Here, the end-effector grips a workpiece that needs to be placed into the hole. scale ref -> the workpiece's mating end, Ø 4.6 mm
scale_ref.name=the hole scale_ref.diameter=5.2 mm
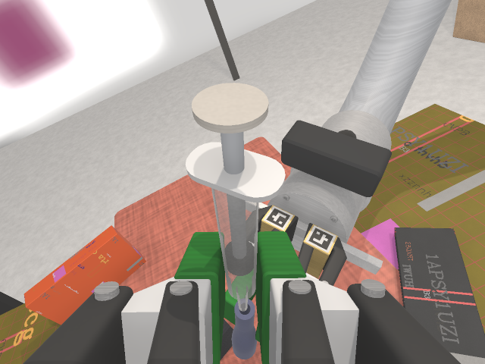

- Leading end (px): [243, 306]
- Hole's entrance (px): [244, 308]
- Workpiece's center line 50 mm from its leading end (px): [239, 250]
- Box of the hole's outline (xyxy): [239, 302, 250, 314]
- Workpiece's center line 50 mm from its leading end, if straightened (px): [243, 250]
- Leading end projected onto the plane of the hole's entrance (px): [243, 312]

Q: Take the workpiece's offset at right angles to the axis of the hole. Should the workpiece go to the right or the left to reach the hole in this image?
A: The right

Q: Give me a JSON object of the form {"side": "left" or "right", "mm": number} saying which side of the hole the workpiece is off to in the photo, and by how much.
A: {"side": "left", "mm": 1}

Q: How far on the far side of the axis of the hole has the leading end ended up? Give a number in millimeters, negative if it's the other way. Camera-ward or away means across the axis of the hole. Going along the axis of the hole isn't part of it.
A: -2

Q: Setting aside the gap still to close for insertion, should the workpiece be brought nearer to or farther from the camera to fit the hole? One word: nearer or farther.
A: farther

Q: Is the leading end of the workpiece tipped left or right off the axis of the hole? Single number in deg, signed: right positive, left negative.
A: 1

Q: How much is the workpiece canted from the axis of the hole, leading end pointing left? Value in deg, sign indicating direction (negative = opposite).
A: -1
